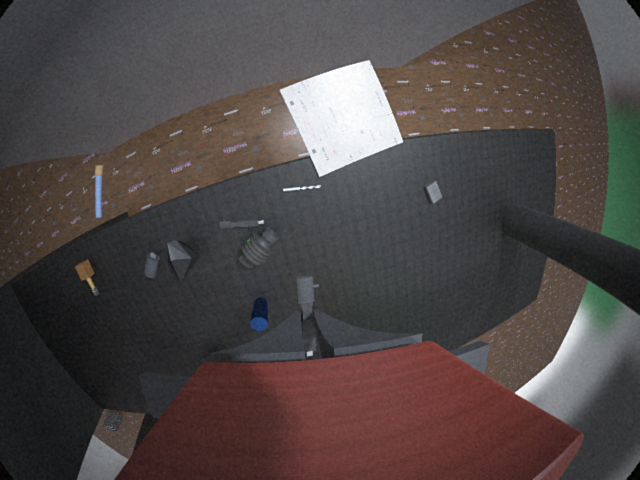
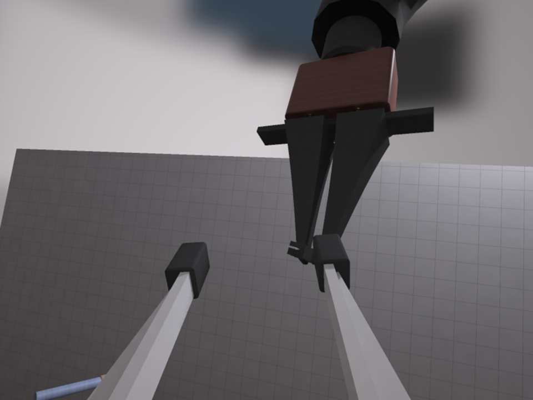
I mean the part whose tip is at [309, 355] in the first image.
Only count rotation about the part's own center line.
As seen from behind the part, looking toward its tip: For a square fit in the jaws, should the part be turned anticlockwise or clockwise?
Clockwise
